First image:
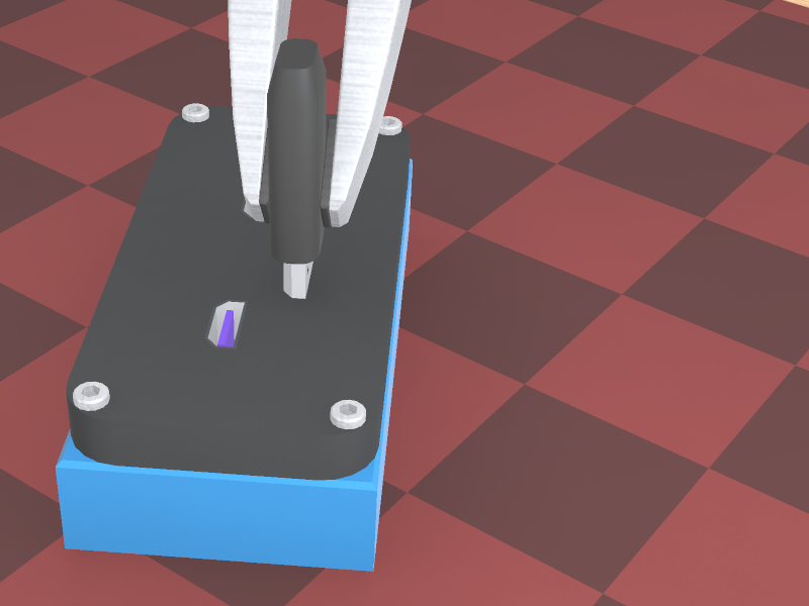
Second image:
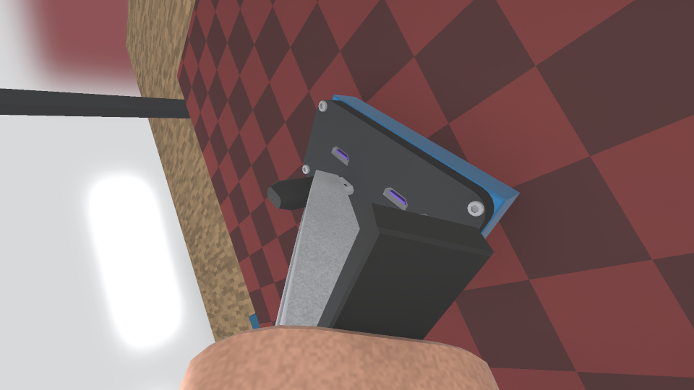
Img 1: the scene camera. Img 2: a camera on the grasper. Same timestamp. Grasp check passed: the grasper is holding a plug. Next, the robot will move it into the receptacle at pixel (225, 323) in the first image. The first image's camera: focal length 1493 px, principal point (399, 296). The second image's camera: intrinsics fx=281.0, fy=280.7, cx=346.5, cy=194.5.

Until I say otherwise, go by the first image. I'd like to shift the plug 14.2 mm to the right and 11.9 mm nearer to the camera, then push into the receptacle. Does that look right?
No. That move goes the wrong way. Shift the plug 14.2 mm to the left and 11.9 mm nearer to the camera. Then guide it straight in.
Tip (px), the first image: (298, 278)
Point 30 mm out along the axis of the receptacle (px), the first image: (221, 188)
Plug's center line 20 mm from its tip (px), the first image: (297, 192)
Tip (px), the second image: (346, 184)
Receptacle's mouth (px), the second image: (340, 154)
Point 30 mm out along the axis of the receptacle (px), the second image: (299, 158)
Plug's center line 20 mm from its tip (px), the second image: (320, 189)
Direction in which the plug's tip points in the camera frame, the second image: [0.71, -0.15, 0.69]
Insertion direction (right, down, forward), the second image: [0.71, -0.17, 0.69]
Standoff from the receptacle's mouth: 2.1 mm
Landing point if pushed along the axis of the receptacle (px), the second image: (348, 183)
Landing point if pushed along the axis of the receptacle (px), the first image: (298, 287)
